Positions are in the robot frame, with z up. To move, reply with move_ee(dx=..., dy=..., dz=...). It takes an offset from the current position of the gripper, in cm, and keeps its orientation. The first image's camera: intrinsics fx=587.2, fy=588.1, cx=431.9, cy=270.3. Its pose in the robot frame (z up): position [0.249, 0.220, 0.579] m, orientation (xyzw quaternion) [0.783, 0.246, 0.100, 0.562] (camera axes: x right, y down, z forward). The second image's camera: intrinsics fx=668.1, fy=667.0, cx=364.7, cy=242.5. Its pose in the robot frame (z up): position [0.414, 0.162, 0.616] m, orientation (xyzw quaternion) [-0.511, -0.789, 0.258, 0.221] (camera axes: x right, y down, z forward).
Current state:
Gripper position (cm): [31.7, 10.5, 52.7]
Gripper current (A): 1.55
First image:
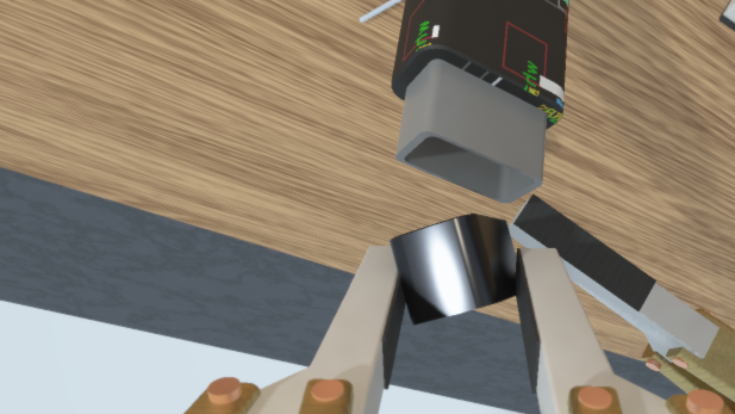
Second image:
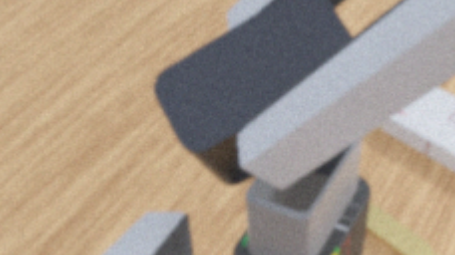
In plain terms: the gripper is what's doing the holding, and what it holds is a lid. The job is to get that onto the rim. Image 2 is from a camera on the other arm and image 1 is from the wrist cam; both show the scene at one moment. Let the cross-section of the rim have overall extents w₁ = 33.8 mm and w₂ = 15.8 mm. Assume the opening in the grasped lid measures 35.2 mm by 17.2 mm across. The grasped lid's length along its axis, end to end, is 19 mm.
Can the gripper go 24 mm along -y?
move_ee(dx=0.0, dy=-2.4, dz=0.0)
